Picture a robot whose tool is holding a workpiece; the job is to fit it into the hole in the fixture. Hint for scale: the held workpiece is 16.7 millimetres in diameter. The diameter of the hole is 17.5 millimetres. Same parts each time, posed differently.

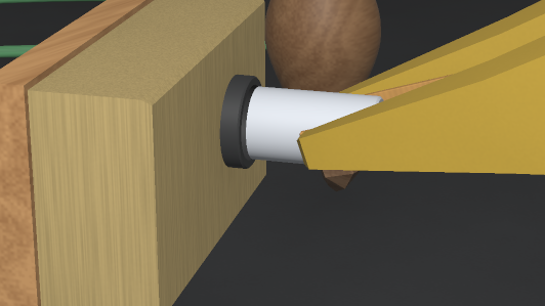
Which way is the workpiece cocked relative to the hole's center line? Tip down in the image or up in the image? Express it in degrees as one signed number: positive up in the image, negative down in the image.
0
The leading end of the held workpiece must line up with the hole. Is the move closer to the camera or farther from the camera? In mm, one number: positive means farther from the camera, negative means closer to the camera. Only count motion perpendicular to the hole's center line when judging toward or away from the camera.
0.0
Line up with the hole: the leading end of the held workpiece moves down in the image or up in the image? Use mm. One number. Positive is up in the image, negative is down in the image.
0.0
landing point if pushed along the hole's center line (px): [252, 122]
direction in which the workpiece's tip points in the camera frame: [-0.96, -0.06, 0.26]

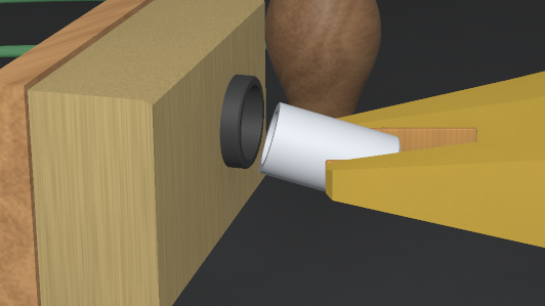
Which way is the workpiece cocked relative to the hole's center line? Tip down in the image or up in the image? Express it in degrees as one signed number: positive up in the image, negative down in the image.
+11
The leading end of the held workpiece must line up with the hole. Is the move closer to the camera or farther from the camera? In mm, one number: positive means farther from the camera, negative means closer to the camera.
+1.4
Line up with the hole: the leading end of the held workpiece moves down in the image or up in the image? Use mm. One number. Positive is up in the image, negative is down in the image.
+3.1
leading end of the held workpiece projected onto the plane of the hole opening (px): [249, 135]
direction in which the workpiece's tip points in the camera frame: [-0.96, -0.28, -0.07]

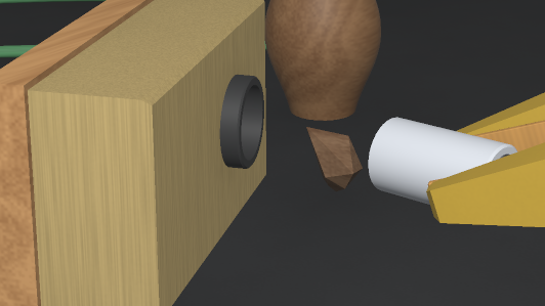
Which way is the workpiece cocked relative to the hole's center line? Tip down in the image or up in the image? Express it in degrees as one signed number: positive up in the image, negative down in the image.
+8
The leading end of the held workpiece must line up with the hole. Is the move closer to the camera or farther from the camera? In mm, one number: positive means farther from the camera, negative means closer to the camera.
+0.5
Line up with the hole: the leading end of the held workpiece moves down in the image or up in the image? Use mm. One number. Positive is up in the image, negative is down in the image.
+4.3
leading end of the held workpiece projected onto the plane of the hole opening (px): [249, 141]
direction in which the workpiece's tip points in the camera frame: [-0.75, -0.14, 0.65]

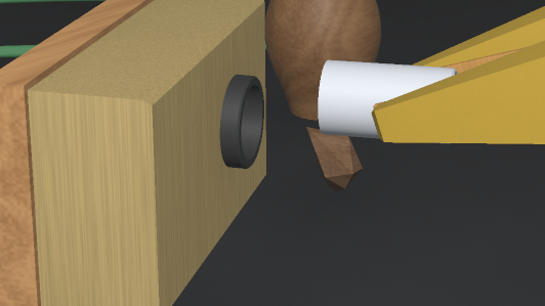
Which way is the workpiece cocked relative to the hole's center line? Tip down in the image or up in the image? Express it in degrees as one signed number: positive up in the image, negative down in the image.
-1
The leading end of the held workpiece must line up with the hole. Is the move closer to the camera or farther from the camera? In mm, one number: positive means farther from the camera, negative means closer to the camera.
+3.0
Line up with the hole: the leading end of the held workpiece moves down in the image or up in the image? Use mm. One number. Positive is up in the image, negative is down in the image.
-7.1
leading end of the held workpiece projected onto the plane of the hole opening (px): [251, 91]
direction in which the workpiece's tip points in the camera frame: [-0.97, -0.05, 0.25]

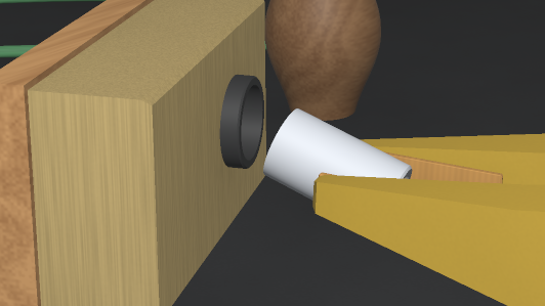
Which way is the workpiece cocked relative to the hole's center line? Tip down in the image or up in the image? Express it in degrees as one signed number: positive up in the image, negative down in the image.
+22
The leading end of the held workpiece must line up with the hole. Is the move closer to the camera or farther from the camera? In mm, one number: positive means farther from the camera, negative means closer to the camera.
+4.2
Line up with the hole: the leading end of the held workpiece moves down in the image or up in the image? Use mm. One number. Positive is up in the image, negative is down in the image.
+3.8
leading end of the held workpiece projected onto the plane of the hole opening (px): [245, 138]
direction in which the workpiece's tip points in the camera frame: [-0.86, -0.42, 0.27]
